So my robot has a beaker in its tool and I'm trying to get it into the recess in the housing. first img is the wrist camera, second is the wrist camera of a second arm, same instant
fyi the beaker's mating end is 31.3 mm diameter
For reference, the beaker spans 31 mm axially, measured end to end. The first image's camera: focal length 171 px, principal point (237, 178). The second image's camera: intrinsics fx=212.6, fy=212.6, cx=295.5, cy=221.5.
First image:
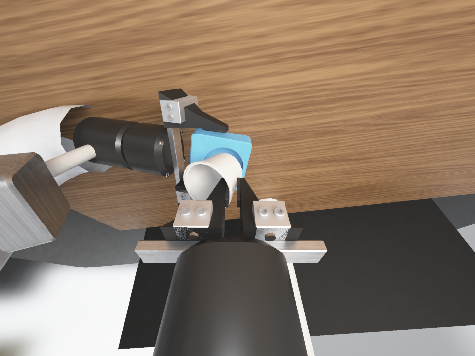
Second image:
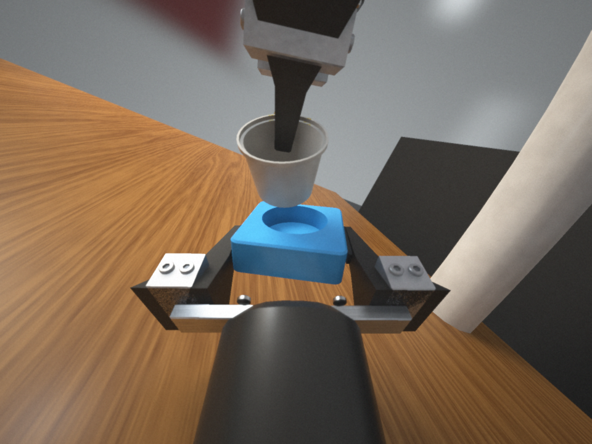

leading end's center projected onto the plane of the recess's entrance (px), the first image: (226, 159)
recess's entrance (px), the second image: (295, 217)
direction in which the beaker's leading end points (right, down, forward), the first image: [0.42, -0.47, 0.78]
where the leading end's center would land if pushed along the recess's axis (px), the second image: (284, 215)
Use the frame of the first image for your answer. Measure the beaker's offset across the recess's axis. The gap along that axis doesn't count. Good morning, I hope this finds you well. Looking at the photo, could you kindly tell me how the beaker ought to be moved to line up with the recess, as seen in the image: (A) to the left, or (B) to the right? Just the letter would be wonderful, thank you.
A
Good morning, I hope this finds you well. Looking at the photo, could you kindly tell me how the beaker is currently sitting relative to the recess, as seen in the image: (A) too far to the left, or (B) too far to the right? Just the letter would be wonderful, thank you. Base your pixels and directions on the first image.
B
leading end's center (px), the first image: (226, 169)
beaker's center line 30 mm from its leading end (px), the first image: (207, 186)
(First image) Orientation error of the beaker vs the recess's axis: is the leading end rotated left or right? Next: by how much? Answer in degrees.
right, 26°
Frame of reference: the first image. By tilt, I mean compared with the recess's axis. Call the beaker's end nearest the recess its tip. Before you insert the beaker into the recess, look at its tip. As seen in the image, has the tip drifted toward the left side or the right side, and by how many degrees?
The right side, 26 degrees
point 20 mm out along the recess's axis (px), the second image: (296, 184)
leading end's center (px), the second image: (284, 187)
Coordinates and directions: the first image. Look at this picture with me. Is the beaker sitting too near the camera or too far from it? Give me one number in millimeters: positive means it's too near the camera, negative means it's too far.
+7 mm
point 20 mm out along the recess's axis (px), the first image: (222, 177)
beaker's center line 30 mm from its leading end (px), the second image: (283, 138)
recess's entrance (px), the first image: (223, 165)
